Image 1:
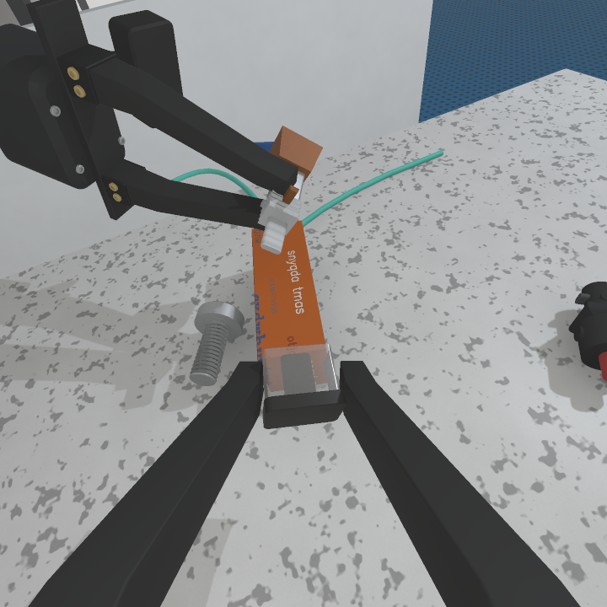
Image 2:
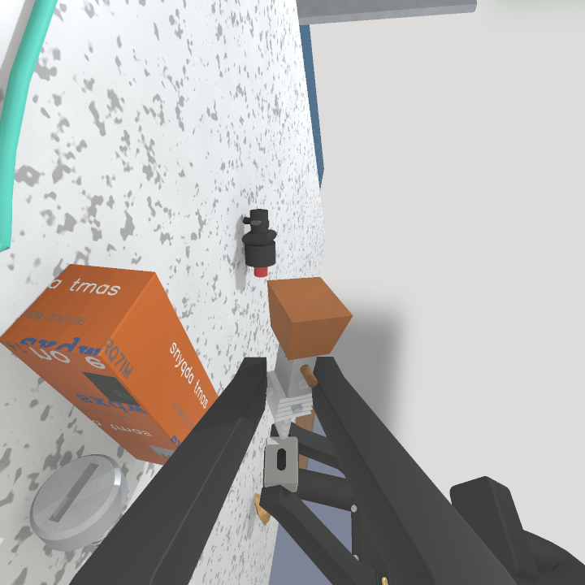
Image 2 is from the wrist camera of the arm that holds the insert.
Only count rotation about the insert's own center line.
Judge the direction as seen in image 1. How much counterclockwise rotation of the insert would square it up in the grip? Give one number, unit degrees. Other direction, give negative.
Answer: +21
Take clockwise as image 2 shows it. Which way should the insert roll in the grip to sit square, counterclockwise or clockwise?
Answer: clockwise
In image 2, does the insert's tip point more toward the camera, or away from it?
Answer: away
